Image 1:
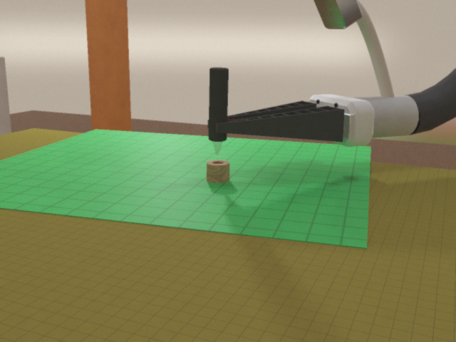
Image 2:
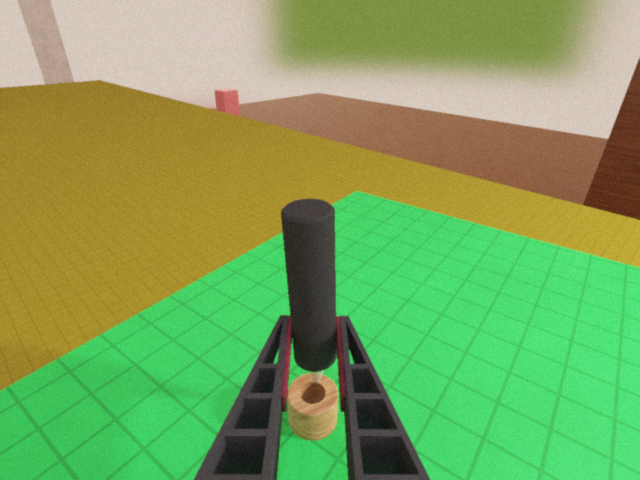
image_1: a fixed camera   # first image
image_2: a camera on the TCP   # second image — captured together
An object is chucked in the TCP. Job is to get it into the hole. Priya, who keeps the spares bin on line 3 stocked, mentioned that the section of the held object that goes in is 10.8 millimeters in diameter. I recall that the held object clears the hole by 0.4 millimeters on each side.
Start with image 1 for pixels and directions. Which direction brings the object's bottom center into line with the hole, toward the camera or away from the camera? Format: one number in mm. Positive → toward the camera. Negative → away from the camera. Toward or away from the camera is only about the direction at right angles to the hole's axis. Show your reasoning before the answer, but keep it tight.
Image 1: bottom at [217, 155], hole at [218, 162]
Image 2: bottom at [316, 381], hole at [312, 392]
Let g be the gap along the axis, d the offset away from image 1's camera, and s the offset to the right in image 1
s ≈ -0.9 mm
In image 1 it looks 7.0 mm out along the axis: 0.97 g + 0.23 d = 7.0
In image 2 it looks 1.8 mm across the axis (right is positive): 0.93 d - 0.37 s = 1.8
Solving: g = 6.8 mm, d = 1.6 mm
Answer: 1.6
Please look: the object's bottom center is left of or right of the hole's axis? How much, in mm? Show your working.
Bottom at [217, 155], hole at [218, 162]
Gap along the axis ≈ 6.9 mm
Pushed straight in, it lands at [217, 162]
Its miss has a component of 0.9 px left
Scale that way ≈ 1.03 px/mm
Offset = 0.9 / 1.03 = 0.9 mm
Answer: Left, 0.9 mm
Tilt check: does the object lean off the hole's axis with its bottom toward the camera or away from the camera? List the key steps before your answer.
If it were straight, the object would be seen about 77° from end-on
It's seen about 75° from end-on
Its top leans 77 - 75 = 2° toward the camera, so its bottom points away from the camera
Answer: Away
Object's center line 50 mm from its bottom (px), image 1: [218, 103]
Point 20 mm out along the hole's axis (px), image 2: [312, 360]
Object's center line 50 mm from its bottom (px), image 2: [311, 289]
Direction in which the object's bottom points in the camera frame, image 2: [0.03, 0.87, 0.50]
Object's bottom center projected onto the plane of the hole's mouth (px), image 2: [316, 392]
